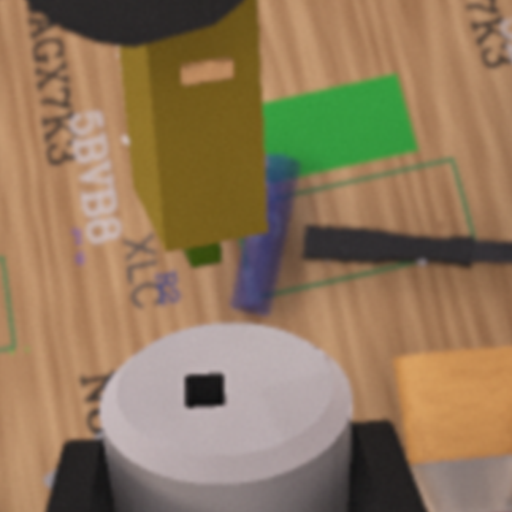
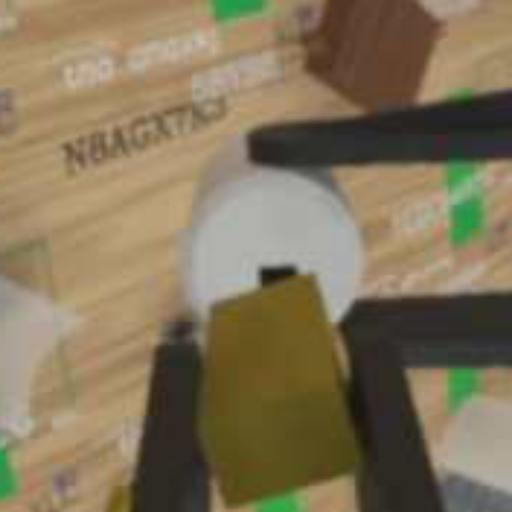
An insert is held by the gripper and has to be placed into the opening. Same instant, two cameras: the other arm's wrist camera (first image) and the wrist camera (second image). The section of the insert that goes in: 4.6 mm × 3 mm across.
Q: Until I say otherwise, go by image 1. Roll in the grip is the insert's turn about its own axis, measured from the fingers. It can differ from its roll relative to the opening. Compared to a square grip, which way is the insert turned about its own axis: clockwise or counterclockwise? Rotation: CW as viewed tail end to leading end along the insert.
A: Counterclockwise
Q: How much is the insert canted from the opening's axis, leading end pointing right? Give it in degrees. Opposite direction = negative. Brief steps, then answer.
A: Leading end at (200, 254)
20 mm back along its center line: (185, 55)
If it were straight, that would be at (185, 55)
The difference has a component of 0.3 px right
At about 11.5 px/mm, that's 0.3 / 11.5 = 0.0 mm
Its tail end leans asin(0.0 / 20) = 0° that way
Answer: 0
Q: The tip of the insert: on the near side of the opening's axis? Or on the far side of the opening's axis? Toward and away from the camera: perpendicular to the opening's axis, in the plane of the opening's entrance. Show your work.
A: Image 1: leading end at (200, 254), opening at (204, 390)
Image 2: leading end at (273, 309), opening at (278, 279)
Let g be the gap along the axis, d the offset away from image 1's camera, and s the offset to the right in image 1
s ≈ 0.6 mm
In image 1 it looks 12.8 mm out along the axis: 0.79 g + 0.61 d = 12.8
In image 2 it looks -1.1 mm across the axis (right is positive): -1.0 d = -1.1
Solving: g = 15.4 mm, d = 1.1 mm
Answer: Far side
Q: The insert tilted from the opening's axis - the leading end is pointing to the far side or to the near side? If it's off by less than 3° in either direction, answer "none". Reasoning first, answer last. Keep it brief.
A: If it were straight, the insert would be seen about 60° from end-on
It's seen about 60° from end-on
Its tail end leans 60 - 60 = 0°
Answer: none
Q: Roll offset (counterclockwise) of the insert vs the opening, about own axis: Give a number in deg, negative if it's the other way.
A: +14
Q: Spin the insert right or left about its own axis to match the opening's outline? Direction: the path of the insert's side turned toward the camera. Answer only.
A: Left
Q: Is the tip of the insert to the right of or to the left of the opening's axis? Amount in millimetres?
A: Right, 0.6 mm
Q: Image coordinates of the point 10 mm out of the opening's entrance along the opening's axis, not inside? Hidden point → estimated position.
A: (198, 308)
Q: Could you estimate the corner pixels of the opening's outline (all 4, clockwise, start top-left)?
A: (186, 375), (221, 373), (223, 404), (187, 407)
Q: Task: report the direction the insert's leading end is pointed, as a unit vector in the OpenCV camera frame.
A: [0.08, 0.89, 0.44]
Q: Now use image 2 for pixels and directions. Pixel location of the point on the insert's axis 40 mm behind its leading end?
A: (280, 438)
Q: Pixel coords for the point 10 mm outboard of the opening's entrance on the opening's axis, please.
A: (280, 300)
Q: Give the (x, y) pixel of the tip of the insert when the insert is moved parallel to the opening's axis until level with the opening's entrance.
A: (270, 276)
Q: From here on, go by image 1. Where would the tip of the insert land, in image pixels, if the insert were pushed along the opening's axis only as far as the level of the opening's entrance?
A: (210, 383)
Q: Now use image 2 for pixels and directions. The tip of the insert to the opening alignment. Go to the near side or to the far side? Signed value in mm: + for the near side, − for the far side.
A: -0.6
